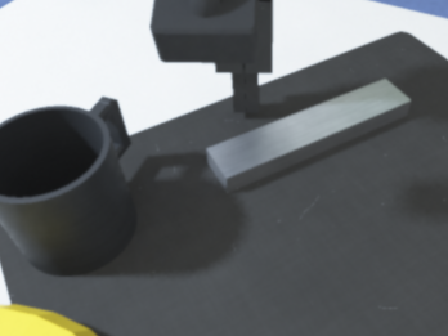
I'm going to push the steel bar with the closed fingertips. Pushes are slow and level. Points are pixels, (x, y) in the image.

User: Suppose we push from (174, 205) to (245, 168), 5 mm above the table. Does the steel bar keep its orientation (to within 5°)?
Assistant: Yes
